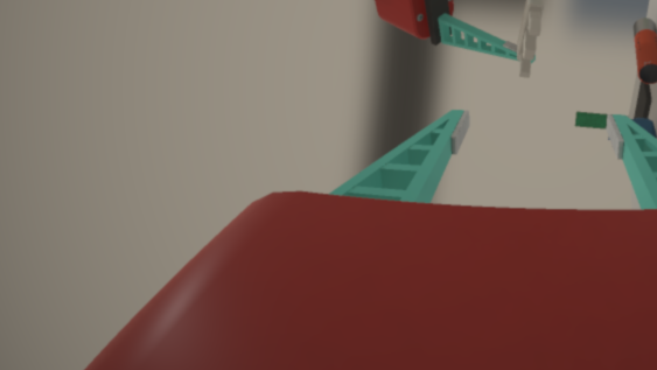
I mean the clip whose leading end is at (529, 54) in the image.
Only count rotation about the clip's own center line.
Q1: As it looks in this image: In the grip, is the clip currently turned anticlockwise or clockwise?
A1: Clockwise
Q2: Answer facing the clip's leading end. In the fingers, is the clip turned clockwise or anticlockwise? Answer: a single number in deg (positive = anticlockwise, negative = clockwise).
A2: -10
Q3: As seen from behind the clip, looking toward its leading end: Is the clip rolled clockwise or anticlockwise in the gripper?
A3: Anticlockwise
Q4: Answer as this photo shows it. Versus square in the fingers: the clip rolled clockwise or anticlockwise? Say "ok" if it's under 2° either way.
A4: Clockwise
